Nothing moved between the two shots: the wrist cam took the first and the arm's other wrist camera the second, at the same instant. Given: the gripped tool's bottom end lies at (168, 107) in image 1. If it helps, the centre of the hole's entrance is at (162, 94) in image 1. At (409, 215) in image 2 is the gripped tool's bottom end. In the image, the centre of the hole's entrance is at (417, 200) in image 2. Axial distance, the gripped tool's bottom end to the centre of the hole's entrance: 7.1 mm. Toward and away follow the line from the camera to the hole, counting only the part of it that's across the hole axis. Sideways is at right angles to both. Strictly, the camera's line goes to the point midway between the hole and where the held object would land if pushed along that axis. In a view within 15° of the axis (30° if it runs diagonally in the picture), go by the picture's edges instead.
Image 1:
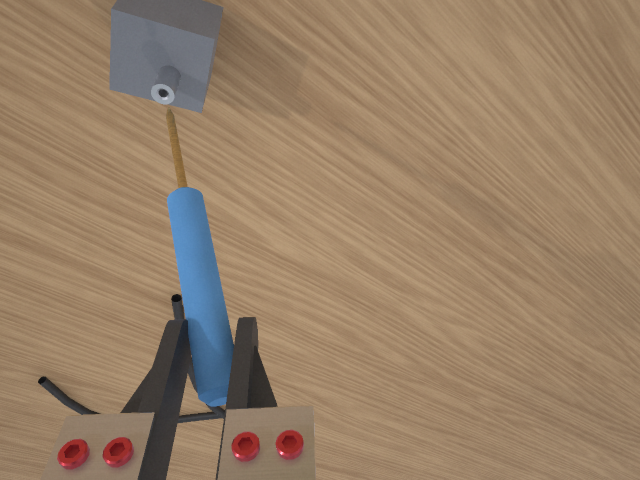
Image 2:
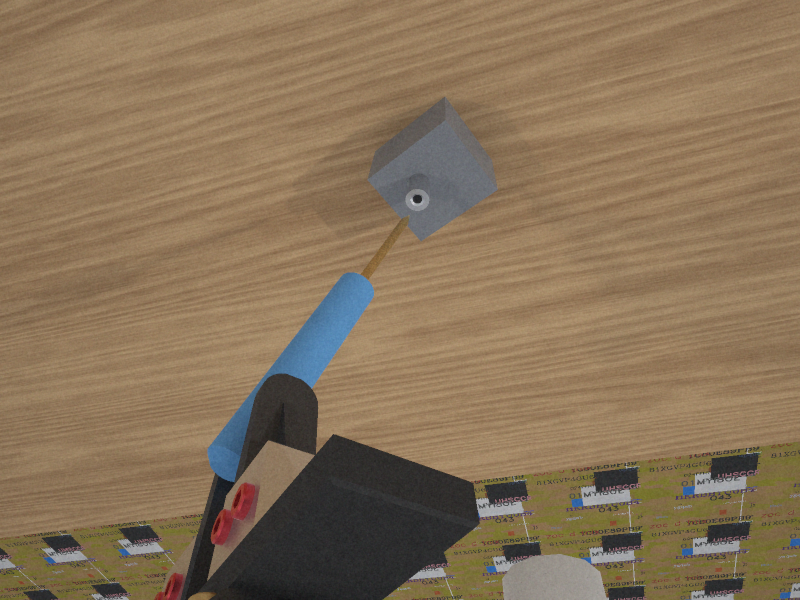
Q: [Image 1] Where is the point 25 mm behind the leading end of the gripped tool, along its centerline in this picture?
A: (178, 163)

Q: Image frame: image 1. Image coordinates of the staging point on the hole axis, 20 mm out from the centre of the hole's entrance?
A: (150, 127)

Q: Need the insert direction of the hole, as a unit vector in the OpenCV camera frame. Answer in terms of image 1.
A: [-0.04, -0.71, 0.70]

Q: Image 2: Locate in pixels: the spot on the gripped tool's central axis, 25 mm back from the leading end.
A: (377, 259)

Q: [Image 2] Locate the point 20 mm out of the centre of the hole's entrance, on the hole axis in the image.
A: (415, 228)

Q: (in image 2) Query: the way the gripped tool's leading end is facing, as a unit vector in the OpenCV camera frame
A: [0.37, -0.60, 0.70]

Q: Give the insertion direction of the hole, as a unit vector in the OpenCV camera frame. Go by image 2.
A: [0.06, -0.57, 0.82]

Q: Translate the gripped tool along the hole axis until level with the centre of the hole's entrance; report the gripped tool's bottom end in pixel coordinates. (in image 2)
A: (410, 205)

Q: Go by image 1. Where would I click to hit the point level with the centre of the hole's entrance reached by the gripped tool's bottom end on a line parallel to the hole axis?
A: (172, 96)

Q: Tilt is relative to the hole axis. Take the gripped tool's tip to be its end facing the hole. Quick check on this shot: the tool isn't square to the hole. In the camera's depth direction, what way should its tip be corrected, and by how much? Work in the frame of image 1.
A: Away from the camera, 4°

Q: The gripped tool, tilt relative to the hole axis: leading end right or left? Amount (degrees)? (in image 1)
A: Left, 19°

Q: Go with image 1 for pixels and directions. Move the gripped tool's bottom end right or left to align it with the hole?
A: Left

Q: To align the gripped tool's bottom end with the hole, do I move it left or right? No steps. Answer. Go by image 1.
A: Left

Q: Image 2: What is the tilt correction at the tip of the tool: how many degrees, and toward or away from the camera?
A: 7° away from the camera
